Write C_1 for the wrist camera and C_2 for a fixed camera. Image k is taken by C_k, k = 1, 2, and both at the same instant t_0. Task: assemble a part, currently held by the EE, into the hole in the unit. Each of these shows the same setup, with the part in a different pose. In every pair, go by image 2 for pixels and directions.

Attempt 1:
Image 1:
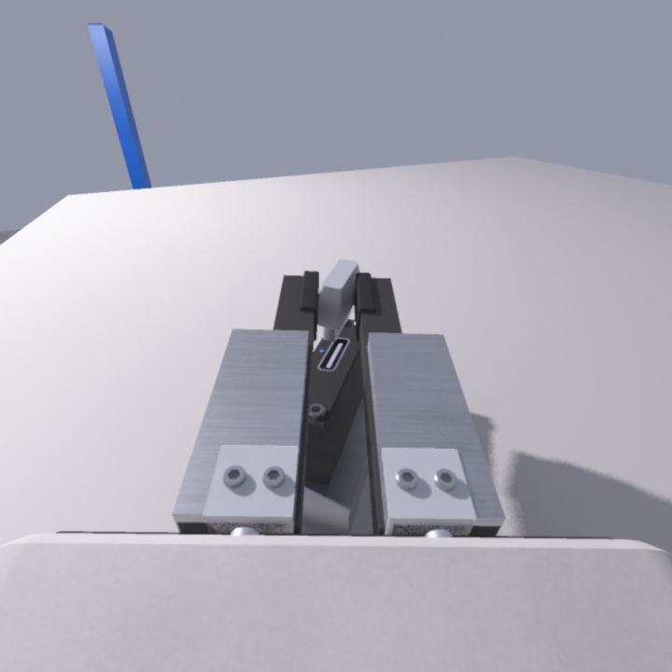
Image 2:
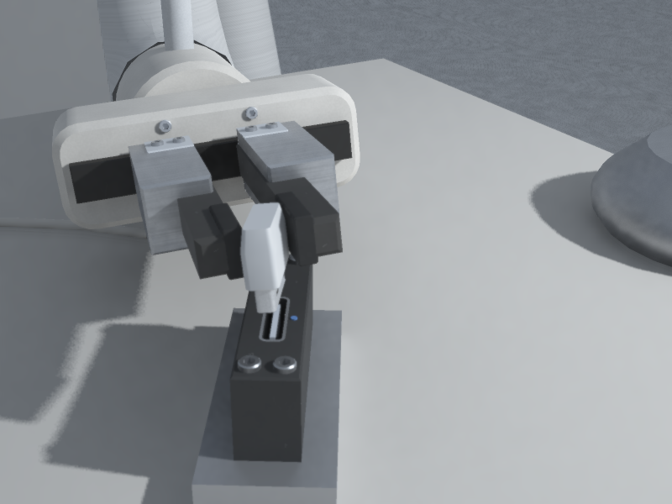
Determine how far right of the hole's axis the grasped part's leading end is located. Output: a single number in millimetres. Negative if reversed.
-0.9

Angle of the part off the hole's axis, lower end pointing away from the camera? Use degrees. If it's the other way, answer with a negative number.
-6.6

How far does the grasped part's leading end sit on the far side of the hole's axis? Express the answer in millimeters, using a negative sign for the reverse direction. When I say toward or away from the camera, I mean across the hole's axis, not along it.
-5.6

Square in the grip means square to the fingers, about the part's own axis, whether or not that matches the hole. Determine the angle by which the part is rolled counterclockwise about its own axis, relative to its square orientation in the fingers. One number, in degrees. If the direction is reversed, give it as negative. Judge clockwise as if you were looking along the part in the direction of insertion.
-19.3
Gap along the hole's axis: 11.2 mm

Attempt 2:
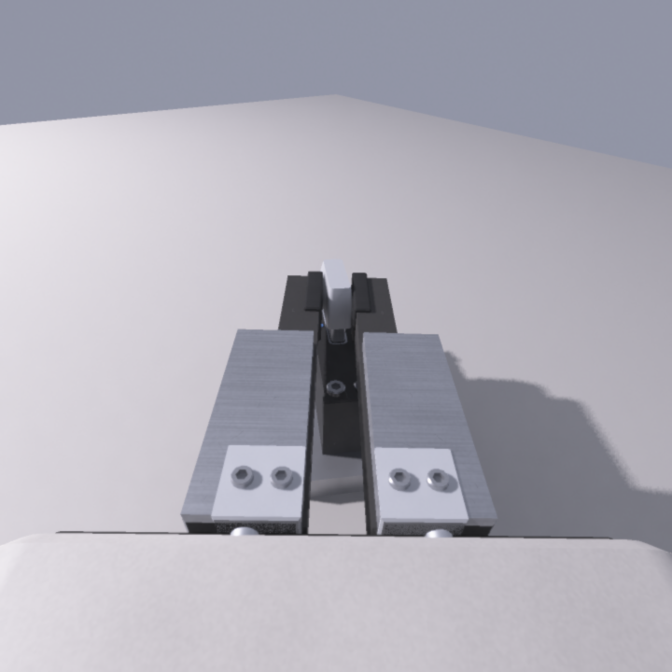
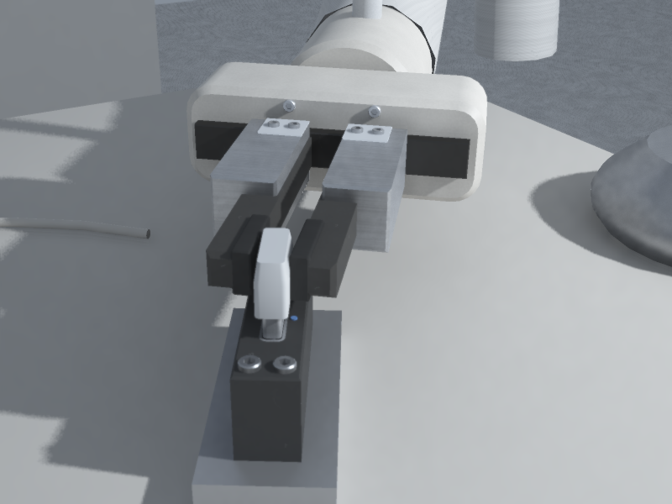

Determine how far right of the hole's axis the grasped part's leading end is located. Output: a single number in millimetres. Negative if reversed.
0.0

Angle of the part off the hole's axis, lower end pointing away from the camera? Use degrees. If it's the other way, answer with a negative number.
0.1

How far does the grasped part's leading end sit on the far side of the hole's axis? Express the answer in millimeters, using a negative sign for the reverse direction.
-0.1

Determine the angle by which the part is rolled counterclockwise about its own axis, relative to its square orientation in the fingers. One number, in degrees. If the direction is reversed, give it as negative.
8.1
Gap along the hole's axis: 0.2 mm

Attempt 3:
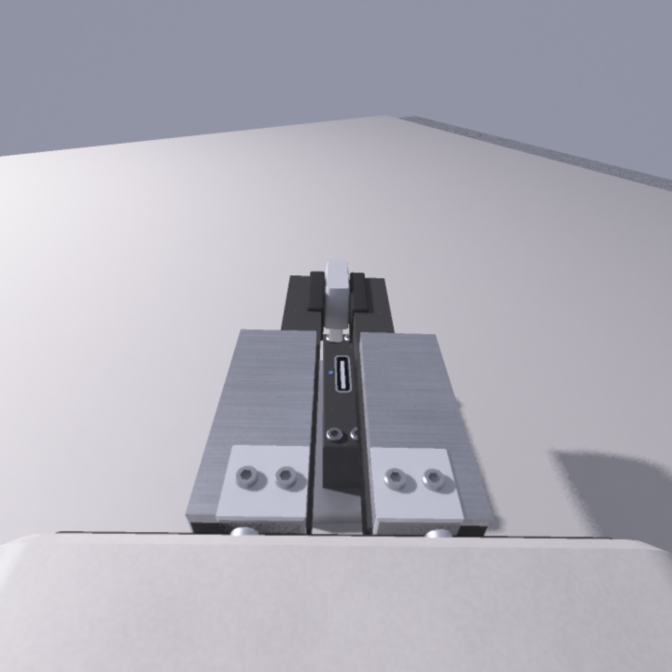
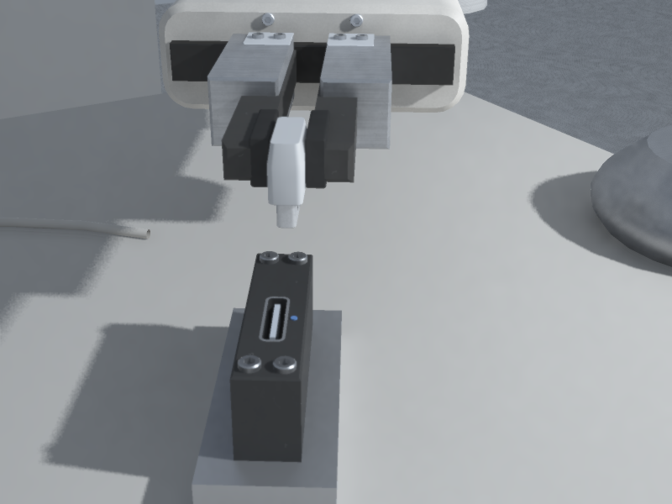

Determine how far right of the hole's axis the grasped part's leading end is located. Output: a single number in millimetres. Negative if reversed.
4.9

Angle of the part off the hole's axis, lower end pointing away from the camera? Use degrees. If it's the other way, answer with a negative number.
-0.4

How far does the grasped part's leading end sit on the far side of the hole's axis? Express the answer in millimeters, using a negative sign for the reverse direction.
5.4

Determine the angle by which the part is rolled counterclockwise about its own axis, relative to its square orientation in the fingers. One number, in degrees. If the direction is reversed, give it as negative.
0.0
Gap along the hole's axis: 33.8 mm

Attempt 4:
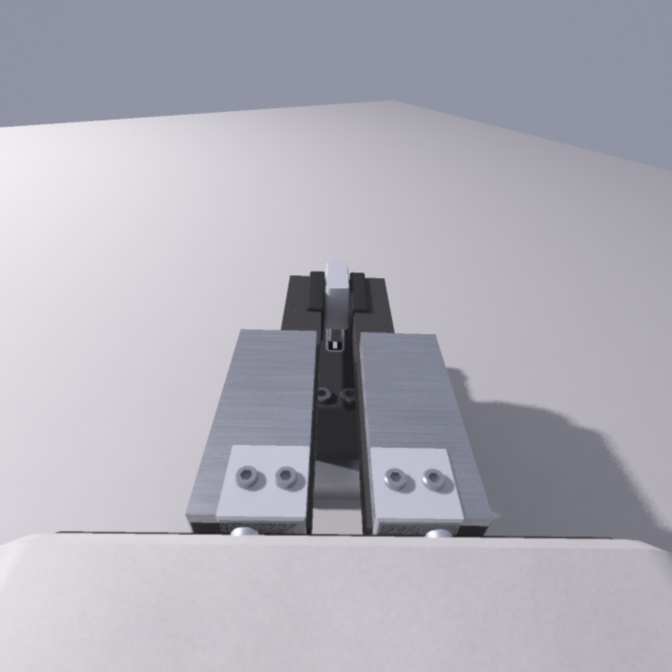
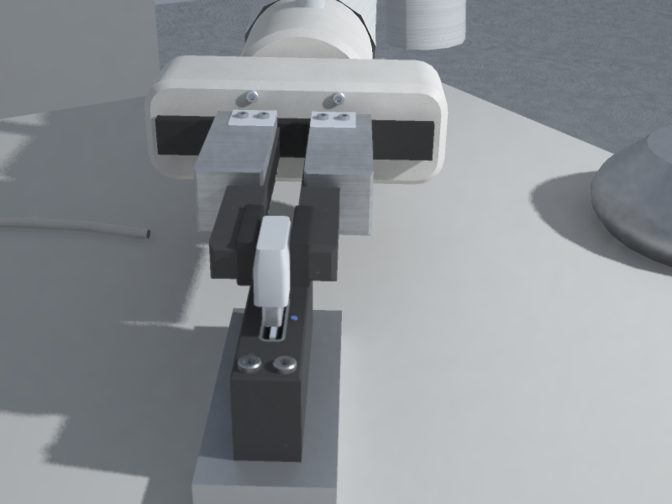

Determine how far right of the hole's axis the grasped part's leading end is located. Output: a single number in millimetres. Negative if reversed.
0.0

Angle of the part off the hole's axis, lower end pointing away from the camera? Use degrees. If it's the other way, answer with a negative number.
0.0

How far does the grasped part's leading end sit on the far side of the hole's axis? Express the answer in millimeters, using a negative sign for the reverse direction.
0.0

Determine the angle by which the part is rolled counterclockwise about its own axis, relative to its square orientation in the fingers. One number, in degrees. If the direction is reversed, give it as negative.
0.0
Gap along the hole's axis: 4.2 mm

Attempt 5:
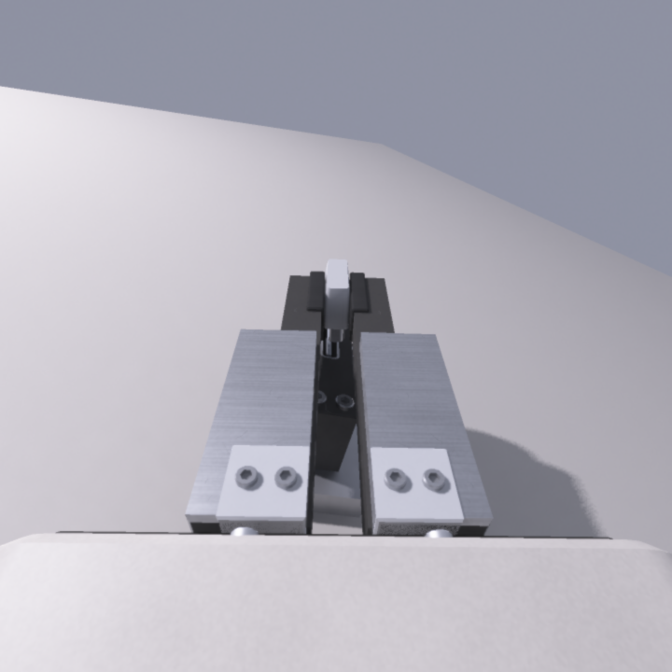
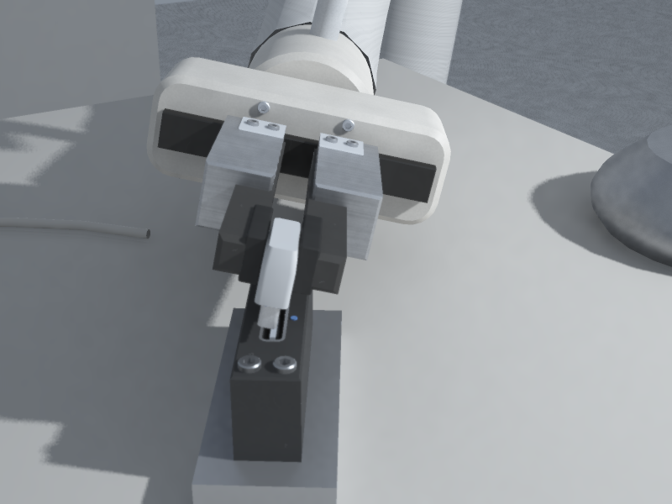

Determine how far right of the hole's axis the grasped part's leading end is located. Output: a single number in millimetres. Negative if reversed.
-1.6

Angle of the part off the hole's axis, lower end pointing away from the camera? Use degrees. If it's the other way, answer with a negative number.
-3.1

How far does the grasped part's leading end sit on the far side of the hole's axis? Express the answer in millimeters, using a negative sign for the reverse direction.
-3.9

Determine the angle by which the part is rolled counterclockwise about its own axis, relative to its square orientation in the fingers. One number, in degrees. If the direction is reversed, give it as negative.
0.0
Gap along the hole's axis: 5.5 mm
